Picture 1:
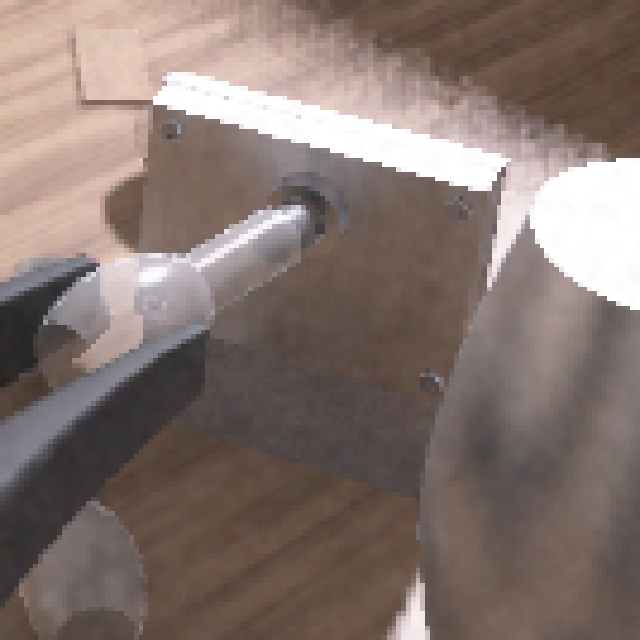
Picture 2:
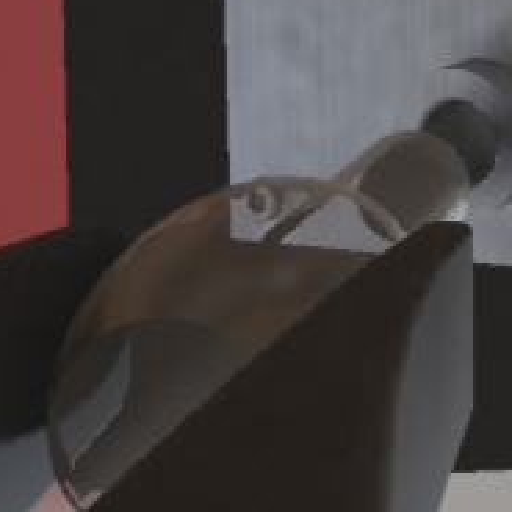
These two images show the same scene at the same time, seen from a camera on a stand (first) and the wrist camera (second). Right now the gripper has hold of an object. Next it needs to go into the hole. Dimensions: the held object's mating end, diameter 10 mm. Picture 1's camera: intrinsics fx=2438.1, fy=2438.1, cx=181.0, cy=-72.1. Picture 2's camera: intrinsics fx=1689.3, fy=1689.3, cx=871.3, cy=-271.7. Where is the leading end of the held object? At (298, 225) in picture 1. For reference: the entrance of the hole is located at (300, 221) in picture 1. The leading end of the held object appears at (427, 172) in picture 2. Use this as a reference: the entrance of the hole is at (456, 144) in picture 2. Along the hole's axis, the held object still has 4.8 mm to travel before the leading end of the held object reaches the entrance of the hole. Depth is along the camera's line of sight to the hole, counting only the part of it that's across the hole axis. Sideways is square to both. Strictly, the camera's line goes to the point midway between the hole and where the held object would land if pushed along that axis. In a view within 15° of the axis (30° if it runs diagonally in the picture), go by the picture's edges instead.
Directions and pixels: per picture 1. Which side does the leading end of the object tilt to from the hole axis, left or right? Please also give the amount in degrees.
Right, 18 degrees

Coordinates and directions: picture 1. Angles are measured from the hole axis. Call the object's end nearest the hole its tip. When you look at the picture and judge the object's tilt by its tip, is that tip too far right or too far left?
The tip is too far right.

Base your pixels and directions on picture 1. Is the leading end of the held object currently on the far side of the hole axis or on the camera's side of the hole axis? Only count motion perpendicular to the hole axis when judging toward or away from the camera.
Camera's side

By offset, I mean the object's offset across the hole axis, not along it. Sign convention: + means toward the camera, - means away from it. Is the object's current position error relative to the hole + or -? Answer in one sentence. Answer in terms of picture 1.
The error is +.
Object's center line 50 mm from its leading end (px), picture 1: (142, 318)
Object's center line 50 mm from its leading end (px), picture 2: (272, 327)
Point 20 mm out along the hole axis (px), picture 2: (350, 191)
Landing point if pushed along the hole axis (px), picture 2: (450, 162)
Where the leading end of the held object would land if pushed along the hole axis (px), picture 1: (305, 214)
